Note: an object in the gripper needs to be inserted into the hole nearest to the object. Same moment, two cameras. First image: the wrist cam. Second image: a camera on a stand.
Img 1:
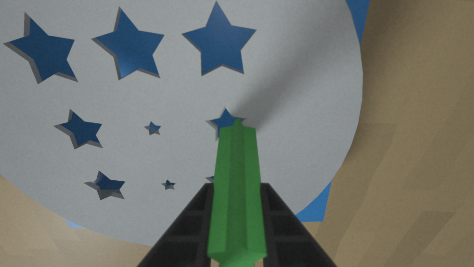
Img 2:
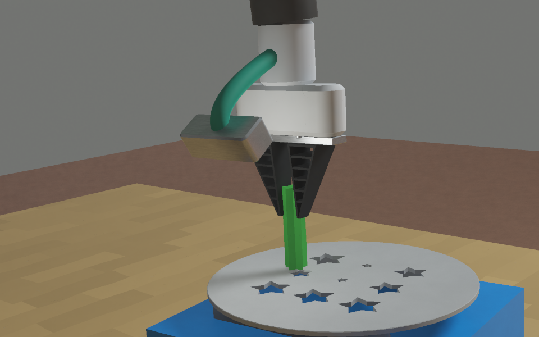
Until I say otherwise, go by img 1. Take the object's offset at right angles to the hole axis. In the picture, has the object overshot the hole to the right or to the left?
It has overshot to the right.
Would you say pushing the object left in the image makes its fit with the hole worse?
No
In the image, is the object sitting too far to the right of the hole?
Yes
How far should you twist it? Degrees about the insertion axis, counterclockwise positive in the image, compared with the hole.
+3
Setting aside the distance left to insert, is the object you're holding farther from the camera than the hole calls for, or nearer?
Farther
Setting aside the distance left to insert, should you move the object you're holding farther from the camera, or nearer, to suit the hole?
Nearer
